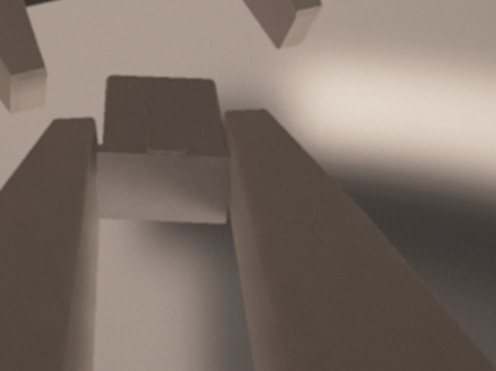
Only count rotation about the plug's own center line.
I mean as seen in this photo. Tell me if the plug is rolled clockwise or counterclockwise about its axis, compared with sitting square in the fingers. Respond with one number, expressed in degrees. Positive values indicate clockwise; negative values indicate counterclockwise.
6.3
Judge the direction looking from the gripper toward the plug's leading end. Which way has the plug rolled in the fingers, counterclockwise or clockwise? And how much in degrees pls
clockwise, 6.3 degrees
